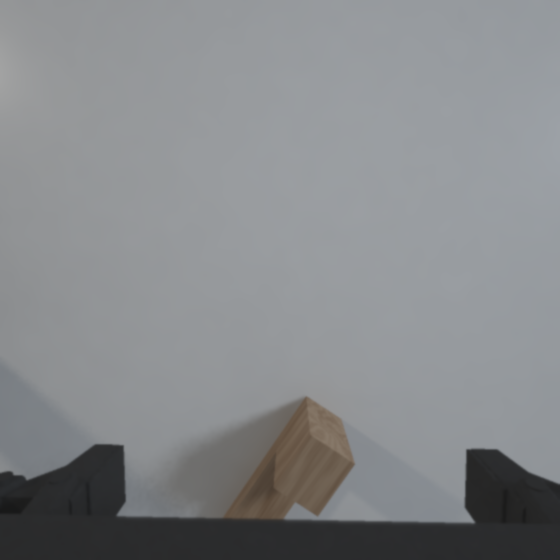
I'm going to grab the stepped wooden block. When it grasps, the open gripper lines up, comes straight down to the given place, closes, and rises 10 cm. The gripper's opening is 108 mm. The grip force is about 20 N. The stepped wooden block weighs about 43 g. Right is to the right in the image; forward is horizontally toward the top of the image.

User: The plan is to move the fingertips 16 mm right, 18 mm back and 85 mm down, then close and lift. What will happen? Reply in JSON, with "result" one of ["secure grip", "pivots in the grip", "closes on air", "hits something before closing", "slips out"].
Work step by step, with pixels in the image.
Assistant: Open fingertips: [223, 412] and [418, 414]
Their height above the table: 25 mm
Way in: clear.
The fingers overlap it by 24 mm from their tips.
They meet a corner or a slope.
That's too steep for friction to hold.
Answer: {"result": "slips out"}

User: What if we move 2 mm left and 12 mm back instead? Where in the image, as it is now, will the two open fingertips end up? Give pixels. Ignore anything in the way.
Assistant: [120, 509] and [456, 515]

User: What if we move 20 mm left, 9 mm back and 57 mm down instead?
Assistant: [140, 418] and [364, 420]
